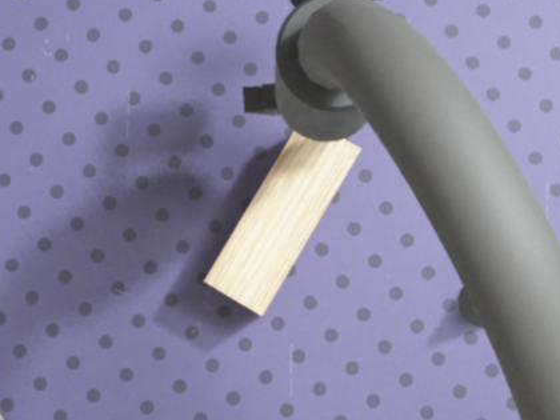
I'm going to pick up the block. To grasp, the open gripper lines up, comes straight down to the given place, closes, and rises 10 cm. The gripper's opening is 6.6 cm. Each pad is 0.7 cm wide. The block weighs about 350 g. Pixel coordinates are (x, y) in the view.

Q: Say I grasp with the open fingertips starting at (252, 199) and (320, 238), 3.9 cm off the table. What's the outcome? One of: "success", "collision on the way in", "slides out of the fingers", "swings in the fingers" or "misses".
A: success
